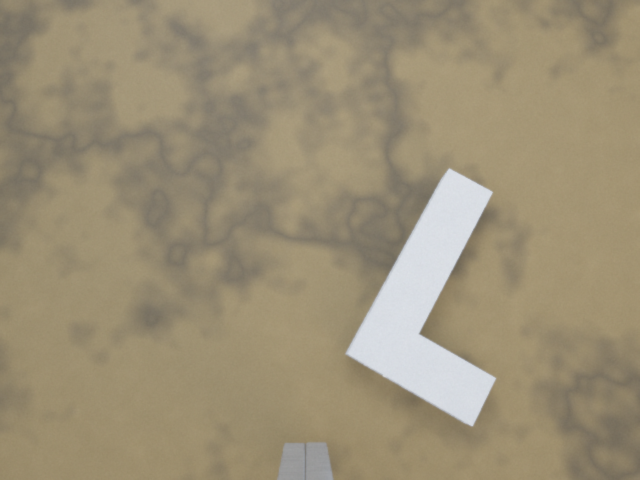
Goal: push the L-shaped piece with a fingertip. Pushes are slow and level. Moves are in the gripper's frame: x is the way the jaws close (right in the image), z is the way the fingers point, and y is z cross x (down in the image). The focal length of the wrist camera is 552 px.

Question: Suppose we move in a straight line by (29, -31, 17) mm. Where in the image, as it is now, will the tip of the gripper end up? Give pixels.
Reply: (393, 345)

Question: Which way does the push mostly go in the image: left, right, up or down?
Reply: up

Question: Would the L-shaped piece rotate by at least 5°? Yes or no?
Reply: No

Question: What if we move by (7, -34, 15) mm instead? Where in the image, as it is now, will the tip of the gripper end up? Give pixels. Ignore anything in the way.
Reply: (327, 338)

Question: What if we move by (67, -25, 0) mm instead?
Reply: (529, 388)

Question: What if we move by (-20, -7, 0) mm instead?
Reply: (241, 441)

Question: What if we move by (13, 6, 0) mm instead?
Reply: (345, 475)
